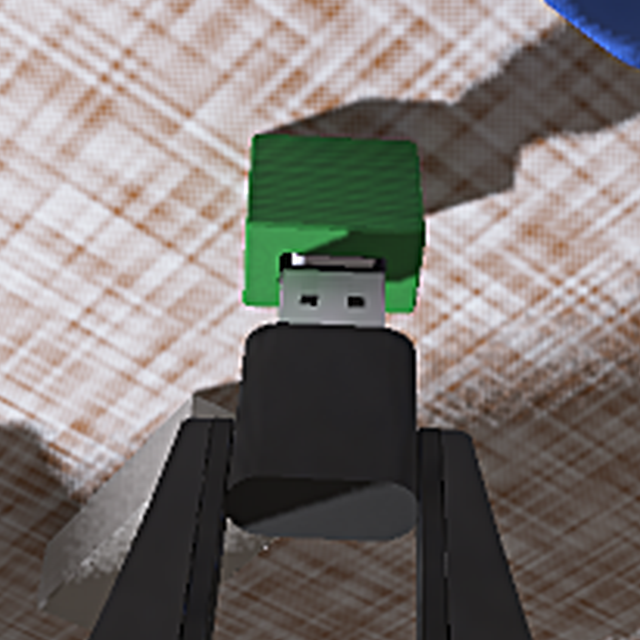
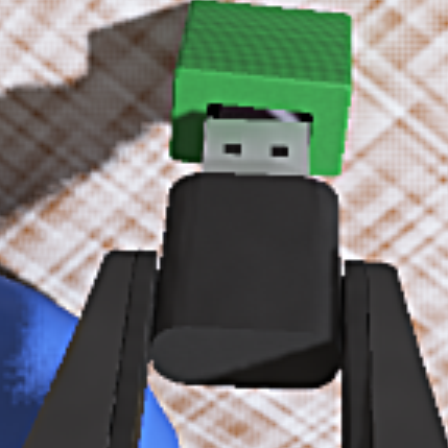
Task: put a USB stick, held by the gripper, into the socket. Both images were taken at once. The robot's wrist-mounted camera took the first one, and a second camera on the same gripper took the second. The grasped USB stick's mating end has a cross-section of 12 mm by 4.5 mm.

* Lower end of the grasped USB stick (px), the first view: (333, 285)
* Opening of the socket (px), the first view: (332, 271)
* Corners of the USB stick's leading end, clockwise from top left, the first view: (282, 267), (385, 272), (383, 302), (281, 298)
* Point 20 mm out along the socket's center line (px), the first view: (333, 397)
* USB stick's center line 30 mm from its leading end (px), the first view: (324, 471)
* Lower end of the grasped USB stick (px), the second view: (256, 134)
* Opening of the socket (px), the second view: (258, 125)
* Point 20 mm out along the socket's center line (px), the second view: (246, 229)
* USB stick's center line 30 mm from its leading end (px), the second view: (247, 321)
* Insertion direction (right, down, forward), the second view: [0.10, -0.47, 0.88]
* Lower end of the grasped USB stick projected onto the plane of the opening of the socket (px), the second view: (258, 123)
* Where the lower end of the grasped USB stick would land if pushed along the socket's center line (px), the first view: (333, 273)
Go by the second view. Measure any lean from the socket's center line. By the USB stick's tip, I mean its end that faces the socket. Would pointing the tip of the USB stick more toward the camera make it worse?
Yes
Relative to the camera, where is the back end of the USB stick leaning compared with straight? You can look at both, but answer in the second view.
Away from the camera
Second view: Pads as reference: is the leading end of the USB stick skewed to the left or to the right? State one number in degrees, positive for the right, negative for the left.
0
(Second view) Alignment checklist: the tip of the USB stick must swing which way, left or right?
right
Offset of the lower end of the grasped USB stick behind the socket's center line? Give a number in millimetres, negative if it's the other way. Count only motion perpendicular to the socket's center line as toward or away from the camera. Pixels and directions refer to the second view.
0
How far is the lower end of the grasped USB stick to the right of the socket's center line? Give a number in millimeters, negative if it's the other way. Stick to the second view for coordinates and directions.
0
